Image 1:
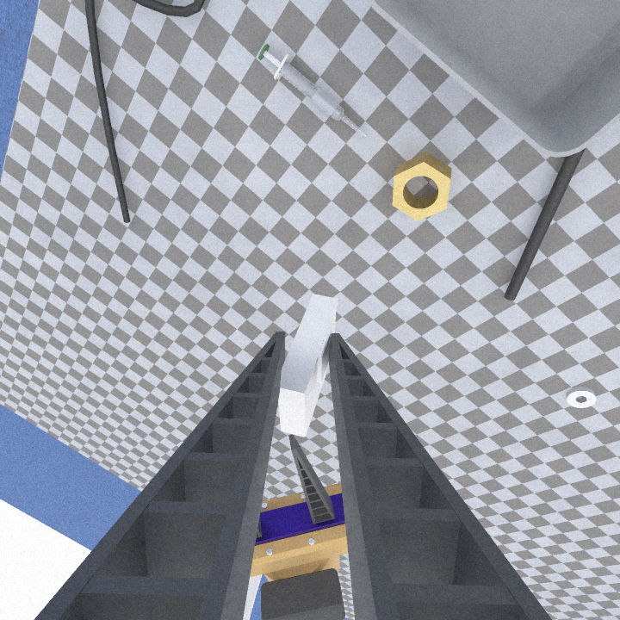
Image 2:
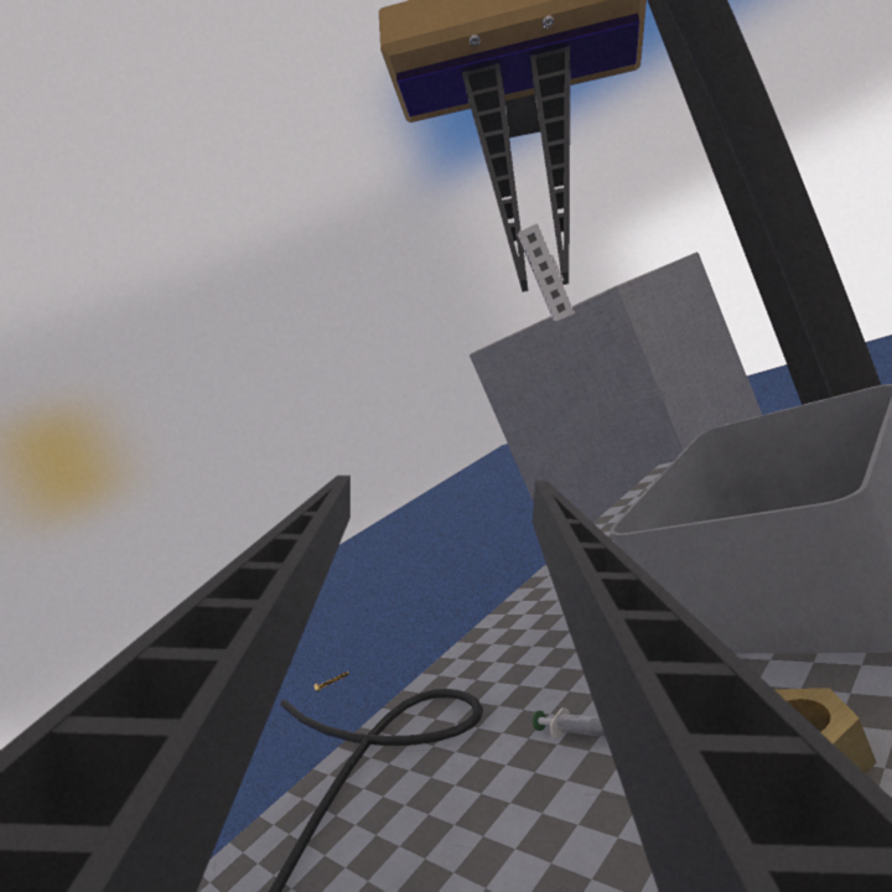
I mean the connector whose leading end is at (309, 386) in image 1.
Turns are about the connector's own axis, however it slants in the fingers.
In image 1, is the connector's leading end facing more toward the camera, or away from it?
away

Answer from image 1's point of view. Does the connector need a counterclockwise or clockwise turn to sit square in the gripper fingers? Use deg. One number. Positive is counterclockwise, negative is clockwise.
15

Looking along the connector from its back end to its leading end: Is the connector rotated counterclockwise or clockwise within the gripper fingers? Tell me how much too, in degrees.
15° clockwise

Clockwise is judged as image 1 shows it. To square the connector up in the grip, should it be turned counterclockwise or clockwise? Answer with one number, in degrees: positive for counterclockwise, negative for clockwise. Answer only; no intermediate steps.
15

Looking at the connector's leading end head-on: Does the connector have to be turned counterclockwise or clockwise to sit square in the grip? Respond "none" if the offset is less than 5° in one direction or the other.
clockwise
